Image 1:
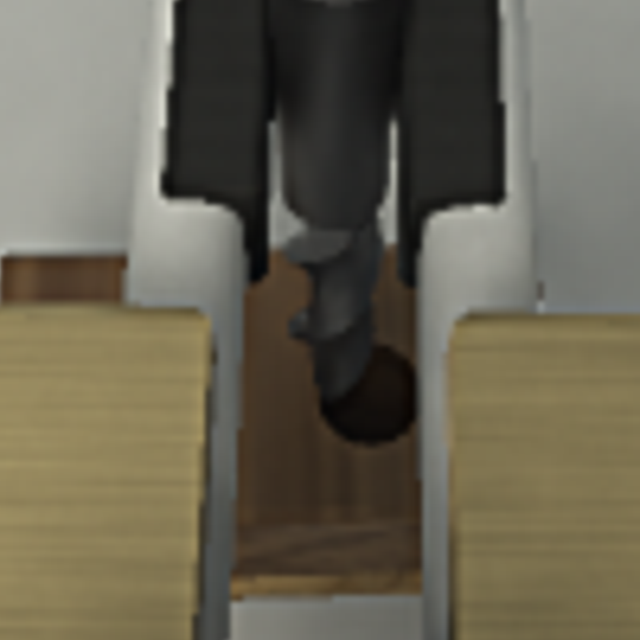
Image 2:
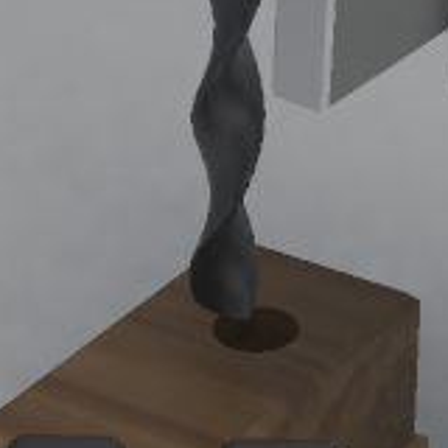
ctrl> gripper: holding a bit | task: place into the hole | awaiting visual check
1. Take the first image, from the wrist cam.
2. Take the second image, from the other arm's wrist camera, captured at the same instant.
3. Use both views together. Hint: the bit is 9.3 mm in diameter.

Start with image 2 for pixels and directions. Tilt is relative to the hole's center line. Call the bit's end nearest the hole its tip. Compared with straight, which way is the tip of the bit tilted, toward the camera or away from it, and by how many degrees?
Away from the camera, 2°
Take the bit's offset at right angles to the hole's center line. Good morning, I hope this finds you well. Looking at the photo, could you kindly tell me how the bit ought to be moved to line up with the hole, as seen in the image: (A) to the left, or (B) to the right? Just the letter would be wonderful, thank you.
B
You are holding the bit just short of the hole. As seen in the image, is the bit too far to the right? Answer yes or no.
No
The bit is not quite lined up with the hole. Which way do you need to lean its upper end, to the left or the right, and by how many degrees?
To the left, 2°
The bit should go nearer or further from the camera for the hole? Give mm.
Further, 2.3 mm.
